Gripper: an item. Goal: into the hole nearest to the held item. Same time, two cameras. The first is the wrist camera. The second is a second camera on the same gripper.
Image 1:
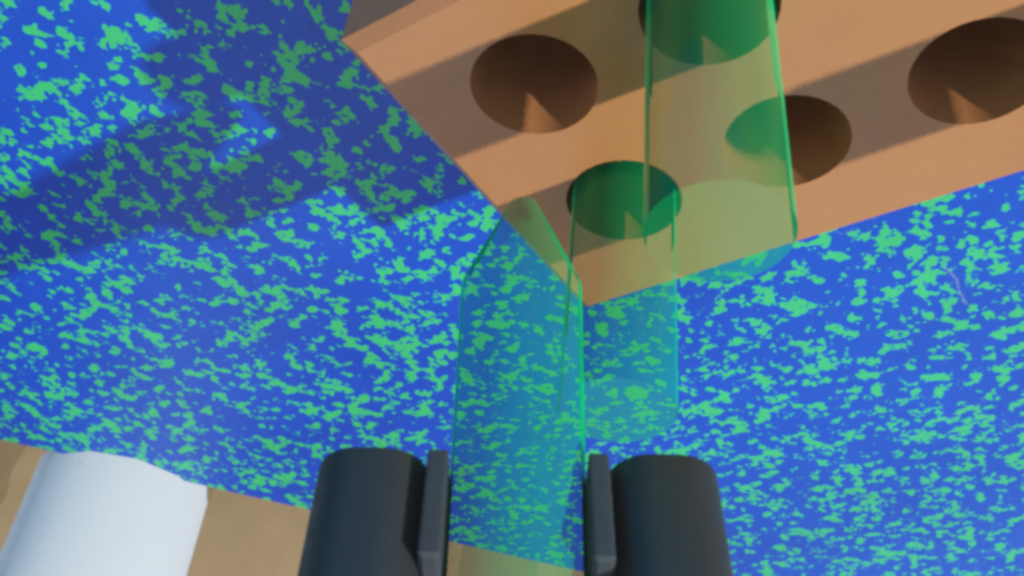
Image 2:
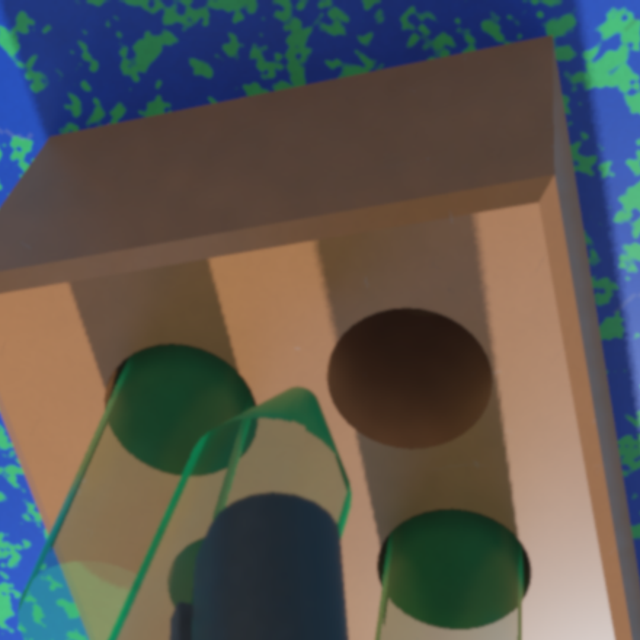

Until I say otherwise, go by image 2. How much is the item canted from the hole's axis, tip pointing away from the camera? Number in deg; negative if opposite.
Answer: -3
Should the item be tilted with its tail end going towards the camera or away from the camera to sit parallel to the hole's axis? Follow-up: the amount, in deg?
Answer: towards, 3°
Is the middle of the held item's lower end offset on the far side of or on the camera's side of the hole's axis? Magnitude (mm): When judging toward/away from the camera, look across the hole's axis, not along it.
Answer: camera's side, 2.7 mm
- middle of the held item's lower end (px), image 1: (523, 205)
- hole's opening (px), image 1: (533, 86)
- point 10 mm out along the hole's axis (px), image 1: (528, 133)
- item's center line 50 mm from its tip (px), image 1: (516, 526)
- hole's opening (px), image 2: (408, 380)
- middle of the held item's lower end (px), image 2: (300, 402)
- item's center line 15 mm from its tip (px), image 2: (268, 486)
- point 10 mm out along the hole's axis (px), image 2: (402, 427)
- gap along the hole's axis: 13.2 mm
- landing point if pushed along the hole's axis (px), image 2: (315, 342)
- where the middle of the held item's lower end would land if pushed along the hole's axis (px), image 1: (530, 143)
